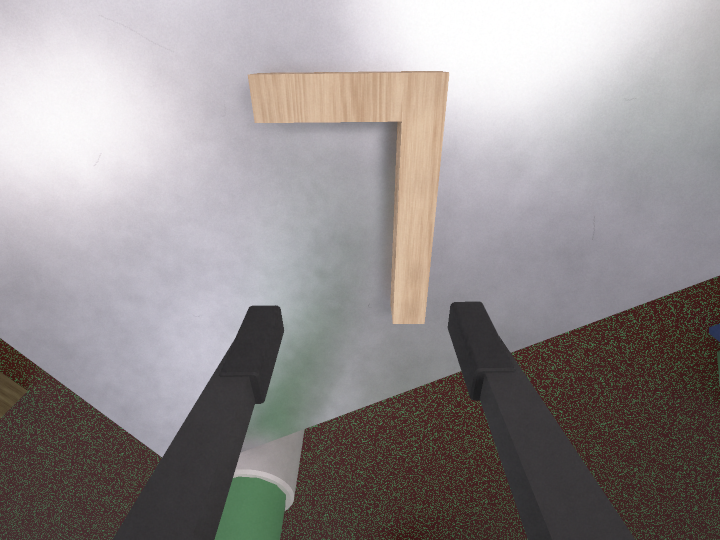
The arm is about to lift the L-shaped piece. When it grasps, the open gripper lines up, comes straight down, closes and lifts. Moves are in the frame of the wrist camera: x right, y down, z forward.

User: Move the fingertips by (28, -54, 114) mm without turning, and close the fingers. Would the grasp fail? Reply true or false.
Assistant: false

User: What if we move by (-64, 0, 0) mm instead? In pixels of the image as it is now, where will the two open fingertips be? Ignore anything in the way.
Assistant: (74, 318) and (239, 315)

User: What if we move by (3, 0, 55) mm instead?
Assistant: (314, 302) and (425, 300)

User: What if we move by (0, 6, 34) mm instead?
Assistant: (300, 321) and (428, 319)

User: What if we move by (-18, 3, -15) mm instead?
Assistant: (202, 338) and (393, 335)

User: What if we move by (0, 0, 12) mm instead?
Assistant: (290, 314) and (439, 311)

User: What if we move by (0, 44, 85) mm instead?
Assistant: (315, 379) and (410, 377)

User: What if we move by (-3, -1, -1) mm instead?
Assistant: (270, 316) and (438, 313)
